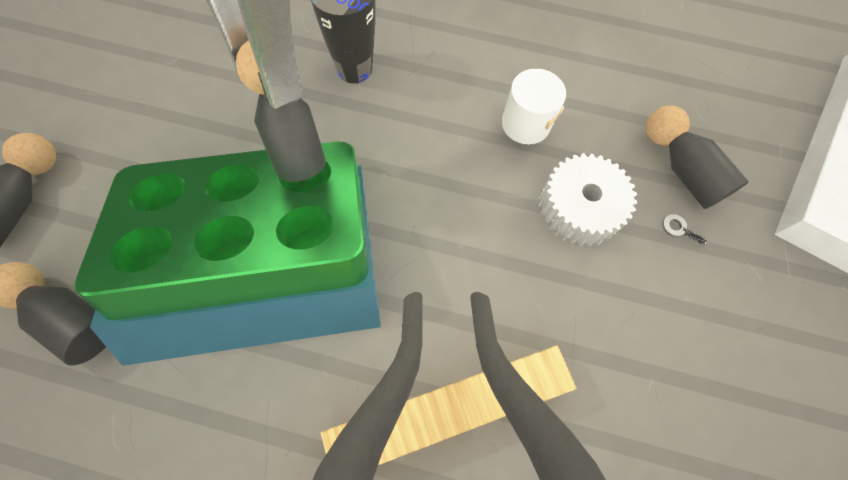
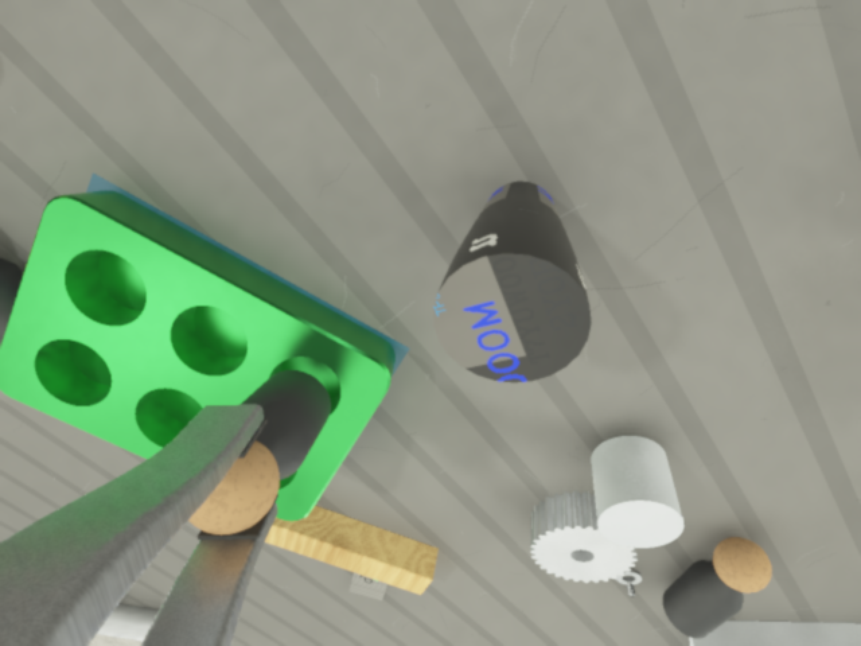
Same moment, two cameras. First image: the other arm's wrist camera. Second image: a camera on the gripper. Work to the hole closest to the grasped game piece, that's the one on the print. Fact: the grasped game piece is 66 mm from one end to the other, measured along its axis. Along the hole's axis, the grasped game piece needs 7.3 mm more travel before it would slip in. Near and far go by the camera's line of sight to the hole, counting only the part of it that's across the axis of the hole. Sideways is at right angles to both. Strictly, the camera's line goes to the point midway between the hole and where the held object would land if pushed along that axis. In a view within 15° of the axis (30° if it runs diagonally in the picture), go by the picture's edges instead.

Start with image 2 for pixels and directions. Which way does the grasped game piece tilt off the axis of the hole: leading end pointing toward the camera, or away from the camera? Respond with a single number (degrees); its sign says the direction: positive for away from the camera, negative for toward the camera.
6

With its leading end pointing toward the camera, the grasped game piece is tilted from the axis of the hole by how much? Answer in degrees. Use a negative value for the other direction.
-6

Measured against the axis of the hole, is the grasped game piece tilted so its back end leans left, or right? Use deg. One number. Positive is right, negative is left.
-4

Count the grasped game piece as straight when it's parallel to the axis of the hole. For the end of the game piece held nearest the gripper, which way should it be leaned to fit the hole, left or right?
right

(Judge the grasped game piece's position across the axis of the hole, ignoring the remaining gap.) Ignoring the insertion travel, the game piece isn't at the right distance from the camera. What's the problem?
It's too far from the camera.

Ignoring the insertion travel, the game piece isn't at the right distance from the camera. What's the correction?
Bring it closer to the camera.
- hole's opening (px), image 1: (305, 173)
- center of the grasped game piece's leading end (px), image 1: (301, 166)
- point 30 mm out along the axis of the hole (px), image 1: (291, 127)
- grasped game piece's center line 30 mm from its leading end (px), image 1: (282, 115)
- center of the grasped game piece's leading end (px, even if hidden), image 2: (294, 404)
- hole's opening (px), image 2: (304, 390)
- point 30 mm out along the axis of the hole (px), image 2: (279, 434)
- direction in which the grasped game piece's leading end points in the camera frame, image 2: [0.00, -0.22, 0.98]
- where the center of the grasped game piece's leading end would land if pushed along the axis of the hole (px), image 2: (300, 394)
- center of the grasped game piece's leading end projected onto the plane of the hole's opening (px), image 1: (304, 176)
